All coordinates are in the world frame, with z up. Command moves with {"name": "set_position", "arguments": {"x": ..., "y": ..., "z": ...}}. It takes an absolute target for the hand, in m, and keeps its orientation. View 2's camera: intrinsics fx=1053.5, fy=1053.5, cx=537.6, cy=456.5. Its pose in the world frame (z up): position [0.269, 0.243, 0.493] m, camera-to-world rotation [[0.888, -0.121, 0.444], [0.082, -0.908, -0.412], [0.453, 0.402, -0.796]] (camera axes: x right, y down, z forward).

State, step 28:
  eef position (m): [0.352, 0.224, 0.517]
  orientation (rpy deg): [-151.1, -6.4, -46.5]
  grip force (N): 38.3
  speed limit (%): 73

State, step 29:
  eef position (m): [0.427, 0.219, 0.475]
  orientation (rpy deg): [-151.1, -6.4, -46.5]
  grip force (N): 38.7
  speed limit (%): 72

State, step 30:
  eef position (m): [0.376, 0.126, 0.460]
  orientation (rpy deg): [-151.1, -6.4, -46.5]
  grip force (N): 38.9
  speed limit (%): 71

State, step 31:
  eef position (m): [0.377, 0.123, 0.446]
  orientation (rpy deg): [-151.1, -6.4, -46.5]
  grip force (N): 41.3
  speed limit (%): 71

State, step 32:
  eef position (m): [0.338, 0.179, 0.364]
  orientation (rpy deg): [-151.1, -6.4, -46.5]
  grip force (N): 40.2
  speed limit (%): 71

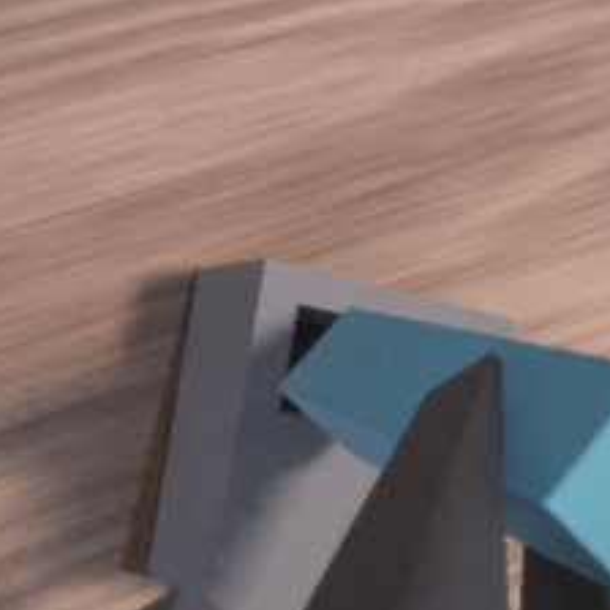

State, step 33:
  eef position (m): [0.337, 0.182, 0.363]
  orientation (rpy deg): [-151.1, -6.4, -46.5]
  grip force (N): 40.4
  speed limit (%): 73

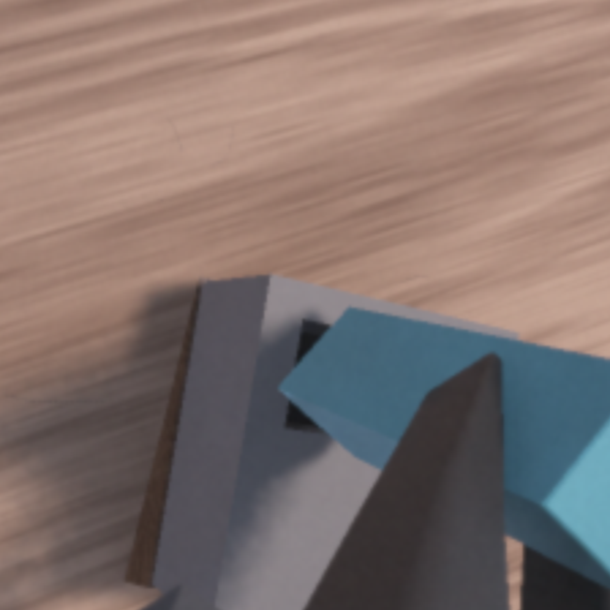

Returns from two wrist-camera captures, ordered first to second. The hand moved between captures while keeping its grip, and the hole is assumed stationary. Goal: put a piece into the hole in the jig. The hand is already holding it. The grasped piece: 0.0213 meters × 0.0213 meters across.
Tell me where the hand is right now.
[0.337, 0.182, 0.363]

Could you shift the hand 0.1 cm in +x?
{"name": "set_position", "arguments": {"x": 0.338, "y": 0.182, "z": 0.363}}

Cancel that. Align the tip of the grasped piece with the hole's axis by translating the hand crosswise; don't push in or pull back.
{"name": "set_position", "arguments": {"x": 0.340, "y": 0.181, "z": 0.363}}
